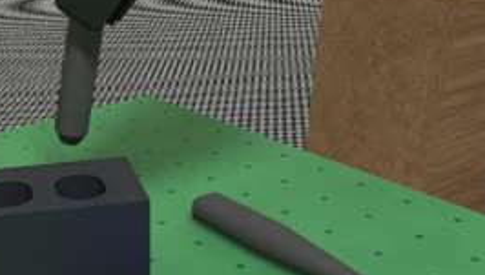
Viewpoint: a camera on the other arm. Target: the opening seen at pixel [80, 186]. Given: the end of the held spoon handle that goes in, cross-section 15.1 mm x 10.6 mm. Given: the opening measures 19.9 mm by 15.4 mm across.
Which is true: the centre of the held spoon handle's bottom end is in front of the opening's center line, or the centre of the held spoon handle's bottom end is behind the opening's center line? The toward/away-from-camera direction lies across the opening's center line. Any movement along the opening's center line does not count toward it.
behind
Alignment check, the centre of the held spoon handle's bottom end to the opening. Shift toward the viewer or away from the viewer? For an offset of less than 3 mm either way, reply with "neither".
toward
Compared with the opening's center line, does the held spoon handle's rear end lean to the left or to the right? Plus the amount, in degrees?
right, 10.4 deg
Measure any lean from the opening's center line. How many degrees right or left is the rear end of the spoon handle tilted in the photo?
10.4° right.
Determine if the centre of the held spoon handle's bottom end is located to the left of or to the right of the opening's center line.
left
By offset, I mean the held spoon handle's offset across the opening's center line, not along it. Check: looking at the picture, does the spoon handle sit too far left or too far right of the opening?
Too far left
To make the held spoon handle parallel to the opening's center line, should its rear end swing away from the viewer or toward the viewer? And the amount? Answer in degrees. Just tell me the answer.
away, 1.1 deg
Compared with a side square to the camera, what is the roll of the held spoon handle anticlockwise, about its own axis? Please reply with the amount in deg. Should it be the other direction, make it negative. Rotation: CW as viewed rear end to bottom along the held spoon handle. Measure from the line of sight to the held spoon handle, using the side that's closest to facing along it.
+5.9
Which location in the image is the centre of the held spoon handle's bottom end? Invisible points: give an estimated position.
(69, 140)
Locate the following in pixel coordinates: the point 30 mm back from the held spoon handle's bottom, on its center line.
(82, 46)
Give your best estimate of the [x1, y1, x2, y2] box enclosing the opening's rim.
[54, 174, 106, 199]
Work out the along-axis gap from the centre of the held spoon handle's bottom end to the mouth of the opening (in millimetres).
8.4 mm
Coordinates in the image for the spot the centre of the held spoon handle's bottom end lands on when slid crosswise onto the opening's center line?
(78, 160)
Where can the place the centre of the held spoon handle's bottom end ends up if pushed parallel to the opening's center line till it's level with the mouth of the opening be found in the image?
(70, 164)
